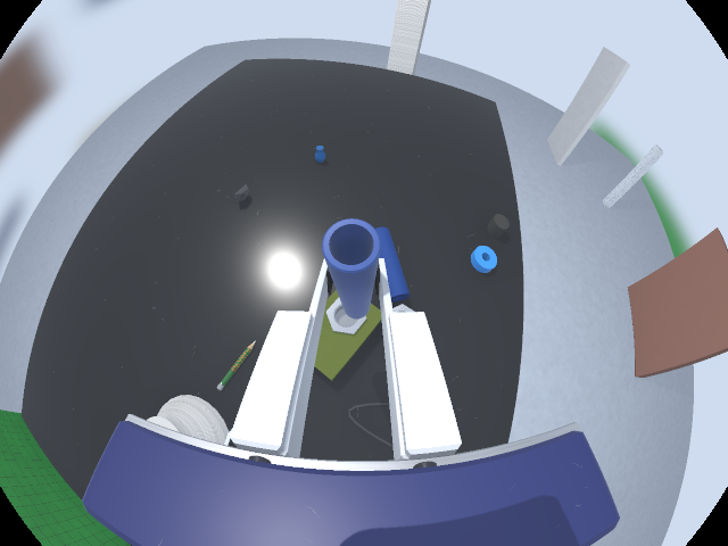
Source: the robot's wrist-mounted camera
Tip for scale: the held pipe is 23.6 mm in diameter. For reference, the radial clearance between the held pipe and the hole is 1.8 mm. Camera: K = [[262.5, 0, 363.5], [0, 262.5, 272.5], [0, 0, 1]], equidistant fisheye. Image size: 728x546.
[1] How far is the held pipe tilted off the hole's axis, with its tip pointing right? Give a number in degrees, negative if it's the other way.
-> +4.2

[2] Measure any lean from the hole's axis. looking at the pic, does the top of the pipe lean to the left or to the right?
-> left

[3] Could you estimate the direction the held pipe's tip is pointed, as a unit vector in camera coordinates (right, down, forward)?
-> [-0.01, 0.30, 0.95]

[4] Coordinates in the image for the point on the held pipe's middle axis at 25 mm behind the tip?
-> [356, 300]

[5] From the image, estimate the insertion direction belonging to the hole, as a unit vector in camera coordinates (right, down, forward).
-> [-0.09, 0.42, 0.90]

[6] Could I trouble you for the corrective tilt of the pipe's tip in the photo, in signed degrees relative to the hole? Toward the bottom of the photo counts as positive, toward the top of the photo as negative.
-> +7.5°

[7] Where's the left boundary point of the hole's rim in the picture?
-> [335, 314]

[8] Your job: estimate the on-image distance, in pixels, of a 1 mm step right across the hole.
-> 0.8

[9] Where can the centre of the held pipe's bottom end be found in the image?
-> [356, 306]

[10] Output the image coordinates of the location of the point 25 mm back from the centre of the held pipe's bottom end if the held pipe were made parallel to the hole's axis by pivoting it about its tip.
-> [358, 296]

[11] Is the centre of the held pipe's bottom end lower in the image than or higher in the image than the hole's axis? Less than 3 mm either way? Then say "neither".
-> lower

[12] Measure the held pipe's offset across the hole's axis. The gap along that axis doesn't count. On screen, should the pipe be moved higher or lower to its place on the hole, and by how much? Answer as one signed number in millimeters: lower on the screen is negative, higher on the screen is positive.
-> +14 mm

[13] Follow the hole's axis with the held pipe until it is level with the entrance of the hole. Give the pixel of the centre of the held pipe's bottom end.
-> [352, 326]
